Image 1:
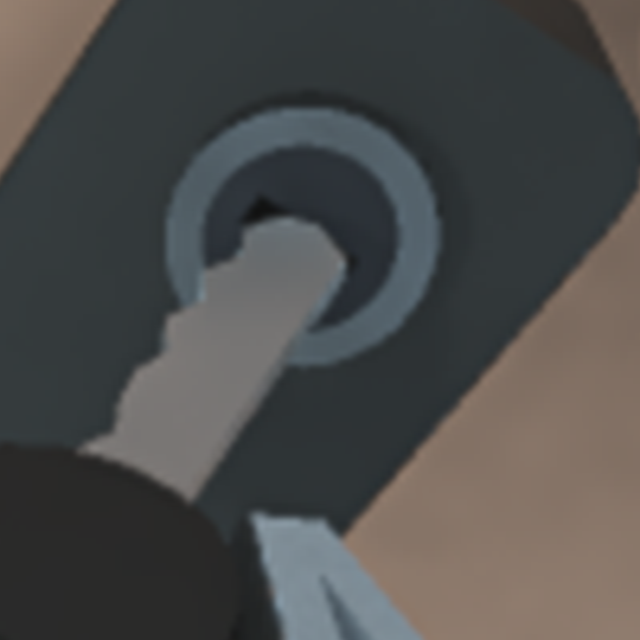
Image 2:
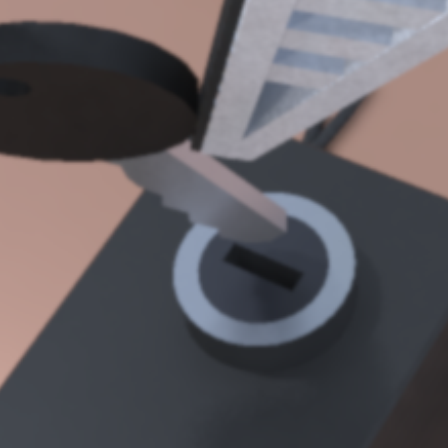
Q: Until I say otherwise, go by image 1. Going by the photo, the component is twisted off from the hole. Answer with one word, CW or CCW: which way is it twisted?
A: CCW
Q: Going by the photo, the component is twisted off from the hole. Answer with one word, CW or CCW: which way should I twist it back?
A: CW
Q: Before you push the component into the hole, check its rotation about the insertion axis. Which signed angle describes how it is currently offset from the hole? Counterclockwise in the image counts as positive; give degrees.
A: +23.4°
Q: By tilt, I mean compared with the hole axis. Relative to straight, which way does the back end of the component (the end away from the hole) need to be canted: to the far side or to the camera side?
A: Camera side
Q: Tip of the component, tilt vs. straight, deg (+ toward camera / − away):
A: 18.0°
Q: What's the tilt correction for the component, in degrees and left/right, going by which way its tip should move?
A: 16.6° left
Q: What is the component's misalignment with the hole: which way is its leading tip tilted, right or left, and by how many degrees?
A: Right, 16.6 degrees
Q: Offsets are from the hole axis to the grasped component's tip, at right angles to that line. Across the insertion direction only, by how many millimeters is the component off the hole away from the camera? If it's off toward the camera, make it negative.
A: -1.7 mm
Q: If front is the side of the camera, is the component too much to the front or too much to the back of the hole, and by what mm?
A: Too much to the front, 1.7 mm.
